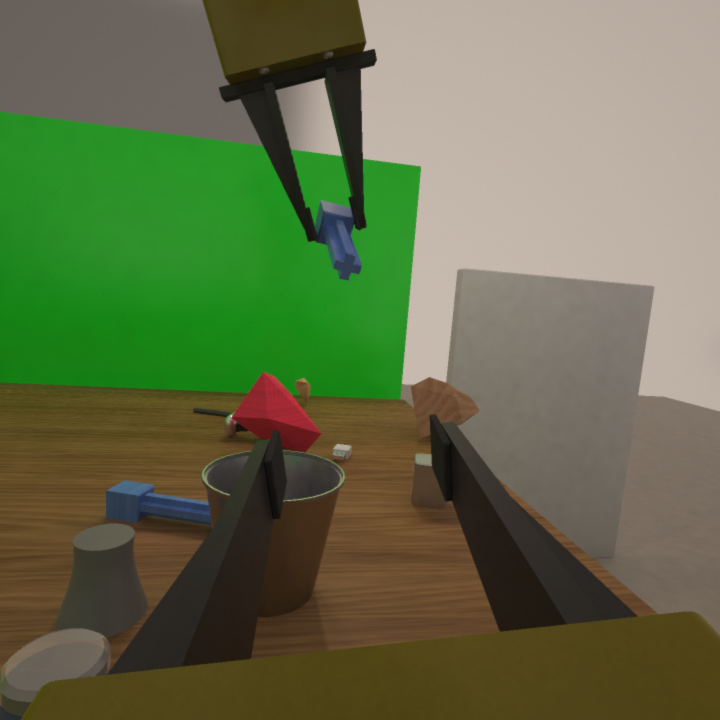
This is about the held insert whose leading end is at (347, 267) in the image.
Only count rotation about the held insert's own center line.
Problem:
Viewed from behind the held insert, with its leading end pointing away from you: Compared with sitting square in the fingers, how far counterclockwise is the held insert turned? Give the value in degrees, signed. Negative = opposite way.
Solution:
+28
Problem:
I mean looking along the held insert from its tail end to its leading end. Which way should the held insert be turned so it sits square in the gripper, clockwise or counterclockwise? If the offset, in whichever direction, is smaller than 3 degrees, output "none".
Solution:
clockwise
